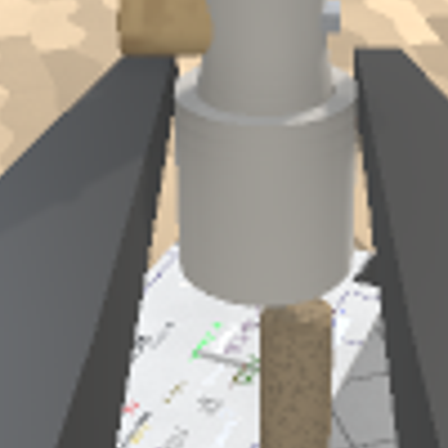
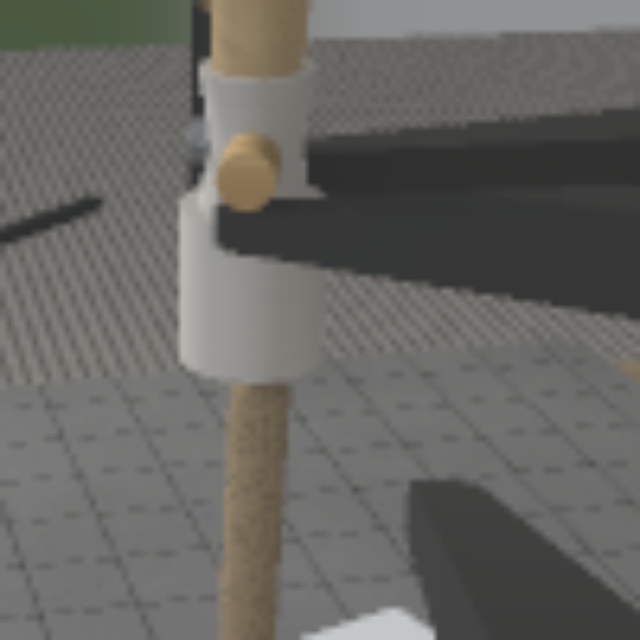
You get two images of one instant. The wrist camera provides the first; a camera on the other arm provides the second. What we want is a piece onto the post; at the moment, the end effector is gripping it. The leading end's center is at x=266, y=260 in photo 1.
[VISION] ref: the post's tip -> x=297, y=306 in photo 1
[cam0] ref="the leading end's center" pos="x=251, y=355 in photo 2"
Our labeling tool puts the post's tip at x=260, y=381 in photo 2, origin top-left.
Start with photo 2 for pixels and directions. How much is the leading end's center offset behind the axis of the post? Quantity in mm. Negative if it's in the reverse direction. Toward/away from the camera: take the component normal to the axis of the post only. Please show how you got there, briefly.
Photo 2: leading end at x=251, y=355, post at x=260, y=381
Photo 1: leading end at x=266, y=260, post at x=297, y=306
Let g be the gap along the axis, d the offset away from photo 2's camera, and s the offset to the right in photo 2
s ≈ -1.5 mm
In photo 2 it looks 3.6 mm out along the axis: 0.92 g + 0.39 d = 3.6
In photo 1 it looks -3.8 mm across the axis (right is positive): 1.0 d + 0.04 s = -3.8
Solving: g = 5.5 mm, d = -3.7 mm
Answer: -3.7
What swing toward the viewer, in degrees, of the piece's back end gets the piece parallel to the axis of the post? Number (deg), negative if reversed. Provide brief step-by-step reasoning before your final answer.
If it were straight, the piece would be seen about 68° from end-on
It's seen about 67° from end-on
Its back end leans 68 - 67 = 1° toward the viewer, so its leading end points away from the viewer
Answer: -1
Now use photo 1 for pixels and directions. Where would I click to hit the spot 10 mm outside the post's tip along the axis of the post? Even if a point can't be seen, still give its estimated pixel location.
x=298, y=234
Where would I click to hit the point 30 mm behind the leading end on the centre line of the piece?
x=265, y=20
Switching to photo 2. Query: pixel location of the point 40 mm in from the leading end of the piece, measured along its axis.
x=257, y=69
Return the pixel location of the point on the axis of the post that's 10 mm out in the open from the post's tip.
x=263, y=316
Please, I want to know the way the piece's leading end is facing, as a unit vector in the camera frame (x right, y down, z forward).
[0.01, 0.86, 0.50]
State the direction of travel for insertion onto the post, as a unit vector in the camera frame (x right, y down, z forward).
[-0.01, 0.87, 0.50]
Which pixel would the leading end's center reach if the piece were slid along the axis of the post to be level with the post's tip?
x=249, y=391
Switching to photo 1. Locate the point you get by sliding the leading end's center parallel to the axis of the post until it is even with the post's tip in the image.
x=266, y=299
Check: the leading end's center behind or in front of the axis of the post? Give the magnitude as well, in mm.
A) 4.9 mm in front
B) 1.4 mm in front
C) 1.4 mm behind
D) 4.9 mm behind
C
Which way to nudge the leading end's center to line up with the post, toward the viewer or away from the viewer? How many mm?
toward, 1.4 mm
